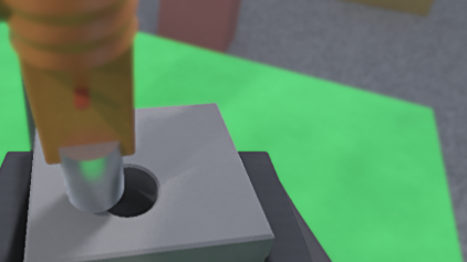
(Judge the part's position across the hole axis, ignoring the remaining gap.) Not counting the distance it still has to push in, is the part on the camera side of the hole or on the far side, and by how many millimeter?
On the camera side, 1.6 mm.
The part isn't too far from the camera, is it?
No, it isn't.
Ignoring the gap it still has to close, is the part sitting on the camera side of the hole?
Yes
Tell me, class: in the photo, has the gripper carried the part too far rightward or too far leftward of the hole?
It has carried it too far leftward.
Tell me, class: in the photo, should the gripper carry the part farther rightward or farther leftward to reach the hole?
It should carry it farther rightward.
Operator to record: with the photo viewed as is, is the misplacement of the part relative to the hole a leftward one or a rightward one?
Leftward
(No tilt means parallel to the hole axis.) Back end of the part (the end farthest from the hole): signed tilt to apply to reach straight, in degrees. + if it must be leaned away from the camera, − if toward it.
8°
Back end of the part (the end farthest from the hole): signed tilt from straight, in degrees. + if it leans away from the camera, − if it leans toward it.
-8°
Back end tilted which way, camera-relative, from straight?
Toward the camera.
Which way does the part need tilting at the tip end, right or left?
Left
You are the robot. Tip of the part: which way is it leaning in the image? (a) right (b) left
a
